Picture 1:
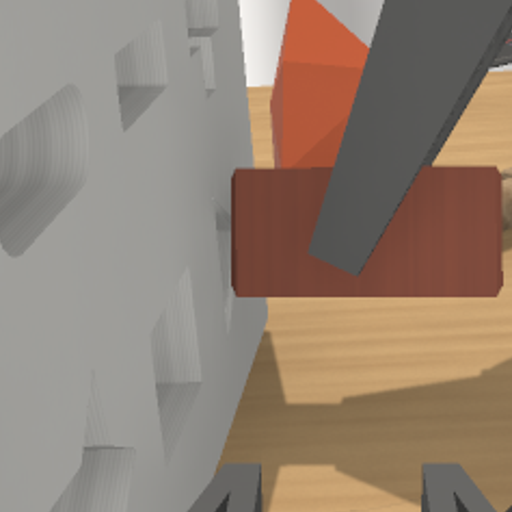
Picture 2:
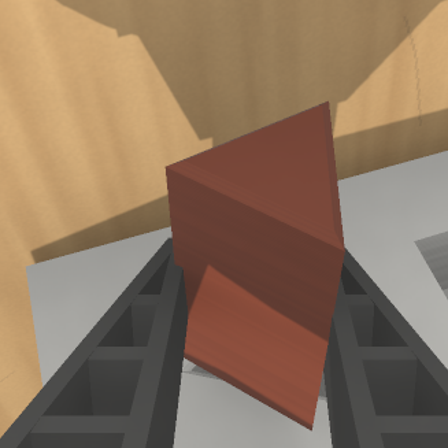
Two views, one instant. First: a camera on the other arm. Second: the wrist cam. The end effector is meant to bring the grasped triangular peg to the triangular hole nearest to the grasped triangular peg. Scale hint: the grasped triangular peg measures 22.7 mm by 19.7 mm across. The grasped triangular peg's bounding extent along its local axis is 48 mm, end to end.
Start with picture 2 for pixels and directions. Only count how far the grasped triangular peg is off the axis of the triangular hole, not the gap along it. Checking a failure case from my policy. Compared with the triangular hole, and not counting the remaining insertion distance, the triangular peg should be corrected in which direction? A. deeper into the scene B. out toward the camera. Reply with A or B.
A
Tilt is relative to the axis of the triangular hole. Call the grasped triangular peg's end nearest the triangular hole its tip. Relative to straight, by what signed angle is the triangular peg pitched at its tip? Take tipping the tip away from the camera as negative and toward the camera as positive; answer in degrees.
+2°
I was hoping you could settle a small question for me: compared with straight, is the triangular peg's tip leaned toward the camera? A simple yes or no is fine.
Yes
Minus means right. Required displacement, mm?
-0.7 mm
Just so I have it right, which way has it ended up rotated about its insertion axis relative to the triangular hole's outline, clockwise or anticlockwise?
Clockwise
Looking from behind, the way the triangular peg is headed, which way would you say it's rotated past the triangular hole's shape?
Clockwise.
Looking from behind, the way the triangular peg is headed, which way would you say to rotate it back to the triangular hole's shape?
Counterclockwise.
